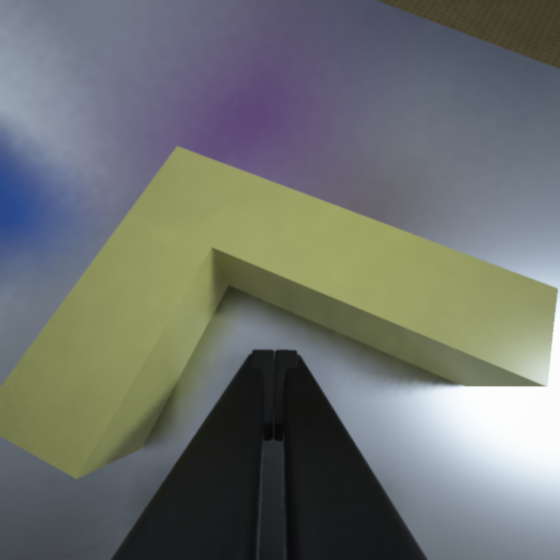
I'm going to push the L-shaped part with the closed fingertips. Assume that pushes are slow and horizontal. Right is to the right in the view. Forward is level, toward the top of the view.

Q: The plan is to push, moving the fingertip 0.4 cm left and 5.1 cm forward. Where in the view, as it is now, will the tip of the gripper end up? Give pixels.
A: [266, 230]

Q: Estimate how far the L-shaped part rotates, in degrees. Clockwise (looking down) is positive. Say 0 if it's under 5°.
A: -18

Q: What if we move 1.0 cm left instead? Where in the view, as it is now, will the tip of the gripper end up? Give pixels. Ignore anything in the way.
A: [245, 358]

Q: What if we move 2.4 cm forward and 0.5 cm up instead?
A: [275, 290]

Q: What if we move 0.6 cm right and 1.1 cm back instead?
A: [292, 390]

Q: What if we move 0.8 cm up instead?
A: [274, 355]
